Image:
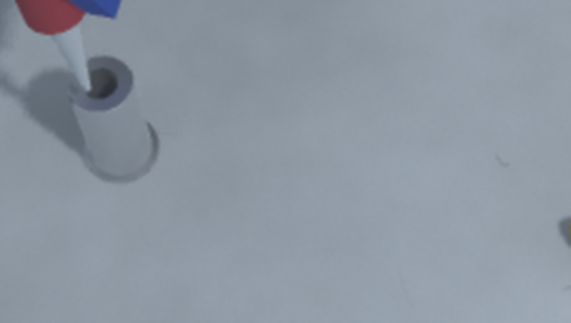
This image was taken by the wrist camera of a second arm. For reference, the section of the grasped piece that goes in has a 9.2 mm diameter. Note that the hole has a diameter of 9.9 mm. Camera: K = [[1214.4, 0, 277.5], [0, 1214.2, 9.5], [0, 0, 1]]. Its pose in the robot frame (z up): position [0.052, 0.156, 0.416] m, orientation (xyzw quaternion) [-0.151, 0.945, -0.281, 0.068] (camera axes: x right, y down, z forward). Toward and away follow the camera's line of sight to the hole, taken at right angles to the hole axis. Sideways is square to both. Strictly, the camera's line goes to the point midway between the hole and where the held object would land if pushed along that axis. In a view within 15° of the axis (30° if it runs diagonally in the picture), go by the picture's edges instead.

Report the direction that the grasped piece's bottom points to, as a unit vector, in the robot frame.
[-0.04, 0.01, -1.00]
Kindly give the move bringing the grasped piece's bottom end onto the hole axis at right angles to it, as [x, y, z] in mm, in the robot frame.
[0.9, -6.7, 0.0]
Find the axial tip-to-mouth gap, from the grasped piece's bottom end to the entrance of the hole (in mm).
9 mm
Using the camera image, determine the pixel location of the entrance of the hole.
(100, 83)
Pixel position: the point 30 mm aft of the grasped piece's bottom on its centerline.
(62, 25)
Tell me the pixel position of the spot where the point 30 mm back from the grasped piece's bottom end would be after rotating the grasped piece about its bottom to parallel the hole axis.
(66, 26)
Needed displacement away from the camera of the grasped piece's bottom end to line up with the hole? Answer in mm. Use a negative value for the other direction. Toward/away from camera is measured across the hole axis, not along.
6
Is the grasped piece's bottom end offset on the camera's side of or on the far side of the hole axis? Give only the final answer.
Camera's side
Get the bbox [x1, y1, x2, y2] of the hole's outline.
[82, 68, 118, 99]
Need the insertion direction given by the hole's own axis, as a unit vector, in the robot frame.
[0.00, 0.00, -1.00]
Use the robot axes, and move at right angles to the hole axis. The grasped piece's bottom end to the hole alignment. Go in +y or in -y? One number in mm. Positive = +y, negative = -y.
-7
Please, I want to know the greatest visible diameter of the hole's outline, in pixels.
36 px
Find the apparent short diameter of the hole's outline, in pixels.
30 px
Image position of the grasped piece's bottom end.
(87, 88)
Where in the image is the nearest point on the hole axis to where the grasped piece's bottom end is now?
(94, 66)
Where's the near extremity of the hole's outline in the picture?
(105, 98)
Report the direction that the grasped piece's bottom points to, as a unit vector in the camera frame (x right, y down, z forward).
[0.08, 0.57, 0.82]
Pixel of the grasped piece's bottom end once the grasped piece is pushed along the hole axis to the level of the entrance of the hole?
(93, 105)
